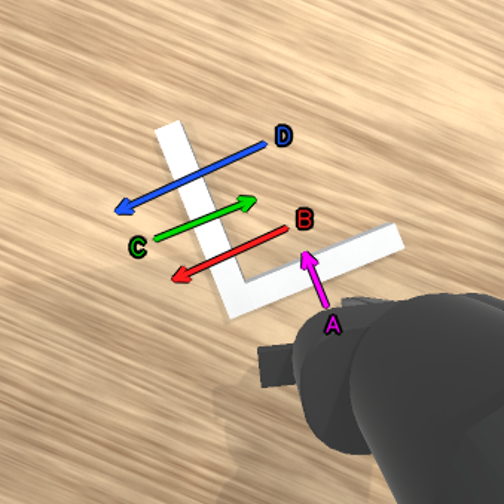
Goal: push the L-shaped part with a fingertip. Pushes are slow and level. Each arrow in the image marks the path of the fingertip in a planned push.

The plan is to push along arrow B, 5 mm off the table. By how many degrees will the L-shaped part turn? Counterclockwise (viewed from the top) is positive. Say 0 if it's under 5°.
0
